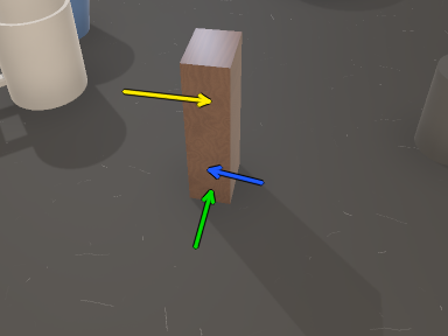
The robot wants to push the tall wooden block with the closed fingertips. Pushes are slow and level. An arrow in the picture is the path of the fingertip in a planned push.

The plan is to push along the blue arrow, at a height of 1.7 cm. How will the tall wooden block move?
It slides, and turns clockwise by about 30° (seen from above).
